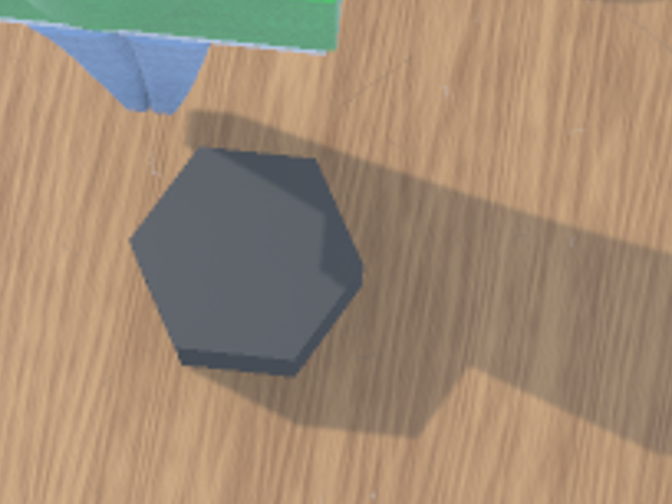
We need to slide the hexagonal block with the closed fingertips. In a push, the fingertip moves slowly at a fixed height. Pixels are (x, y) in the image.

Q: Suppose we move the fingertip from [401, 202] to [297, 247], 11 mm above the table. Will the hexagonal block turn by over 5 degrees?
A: No
